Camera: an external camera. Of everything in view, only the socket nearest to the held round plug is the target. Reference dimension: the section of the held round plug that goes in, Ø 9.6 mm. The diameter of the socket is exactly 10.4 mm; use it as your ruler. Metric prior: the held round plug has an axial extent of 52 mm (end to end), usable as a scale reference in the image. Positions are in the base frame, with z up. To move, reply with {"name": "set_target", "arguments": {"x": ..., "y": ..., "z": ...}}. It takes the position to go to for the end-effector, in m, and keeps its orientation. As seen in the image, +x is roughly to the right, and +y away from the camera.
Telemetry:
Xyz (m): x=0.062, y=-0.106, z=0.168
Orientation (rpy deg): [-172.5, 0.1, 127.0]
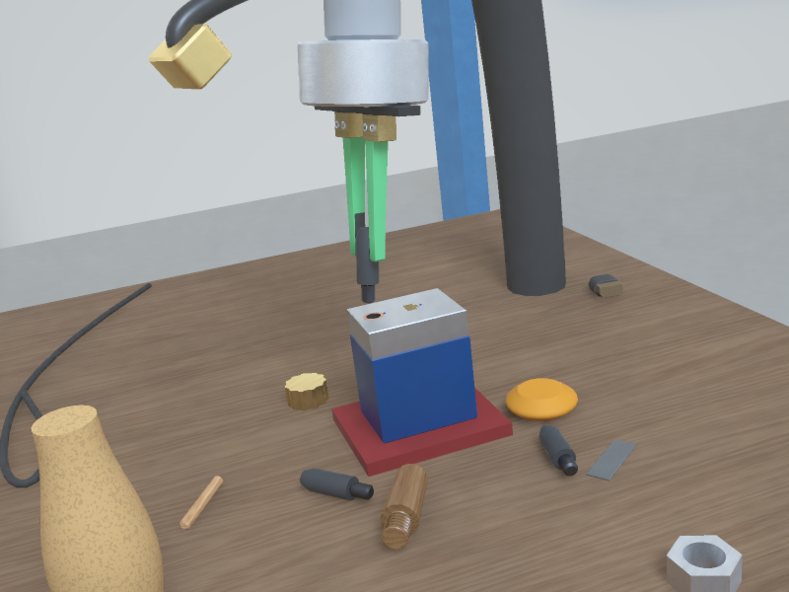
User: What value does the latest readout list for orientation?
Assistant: [-172.5, 0.1, 127.0]

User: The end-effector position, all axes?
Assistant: x=0.062, y=-0.106, z=0.168

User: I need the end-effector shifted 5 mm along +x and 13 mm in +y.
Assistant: {"name": "set_target", "arguments": {"x": 0.067, "y": -0.093, "z": 0.168}}
